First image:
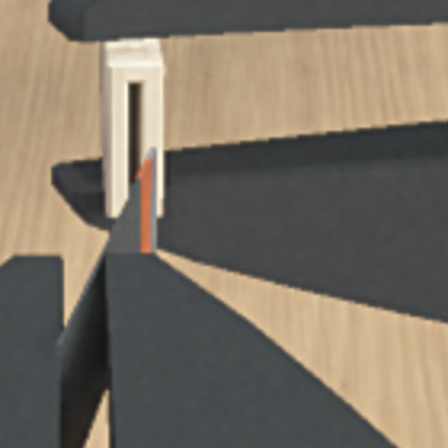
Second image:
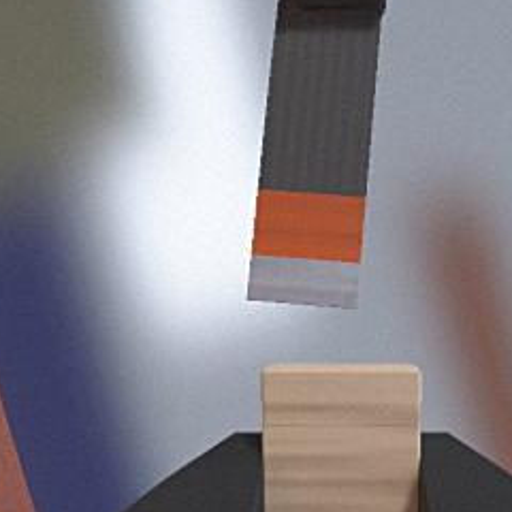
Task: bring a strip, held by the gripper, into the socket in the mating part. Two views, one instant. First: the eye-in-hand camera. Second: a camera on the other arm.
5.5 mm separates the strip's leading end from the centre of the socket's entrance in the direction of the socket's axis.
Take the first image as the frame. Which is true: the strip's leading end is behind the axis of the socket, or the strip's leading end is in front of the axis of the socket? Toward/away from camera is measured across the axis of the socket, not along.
Behind
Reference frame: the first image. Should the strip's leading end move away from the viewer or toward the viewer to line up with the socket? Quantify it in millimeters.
Toward, 3.6 mm
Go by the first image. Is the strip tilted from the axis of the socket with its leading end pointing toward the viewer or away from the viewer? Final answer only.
Away
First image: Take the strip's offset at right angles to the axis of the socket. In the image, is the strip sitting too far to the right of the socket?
Yes
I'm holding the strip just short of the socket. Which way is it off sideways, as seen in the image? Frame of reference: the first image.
Right.
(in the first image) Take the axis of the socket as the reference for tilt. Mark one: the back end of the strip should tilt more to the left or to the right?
right
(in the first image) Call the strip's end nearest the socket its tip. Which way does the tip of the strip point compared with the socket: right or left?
Right
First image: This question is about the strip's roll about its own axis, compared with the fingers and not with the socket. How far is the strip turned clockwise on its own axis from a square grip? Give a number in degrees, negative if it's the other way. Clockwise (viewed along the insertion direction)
0
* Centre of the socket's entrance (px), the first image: (135, 142)
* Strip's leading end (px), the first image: (153, 204)
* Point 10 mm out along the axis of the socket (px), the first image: (140, 183)
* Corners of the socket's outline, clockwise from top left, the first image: (128, 83), (142, 83), (141, 199), (128, 199)
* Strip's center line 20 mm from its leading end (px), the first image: (120, 282)
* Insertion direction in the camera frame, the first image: [0.00, -0.44, 0.90]
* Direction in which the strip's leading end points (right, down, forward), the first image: [0.17, -0.36, 0.92]
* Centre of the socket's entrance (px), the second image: (341, 365)
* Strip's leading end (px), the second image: (301, 304)
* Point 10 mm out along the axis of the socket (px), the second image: (341, 253)
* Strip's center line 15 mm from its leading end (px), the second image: (316, 141)
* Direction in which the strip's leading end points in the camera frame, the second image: [-0.08, 1.00, 0.04]
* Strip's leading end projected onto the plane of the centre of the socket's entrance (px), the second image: (301, 366)
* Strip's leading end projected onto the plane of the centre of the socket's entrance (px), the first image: (149, 181)
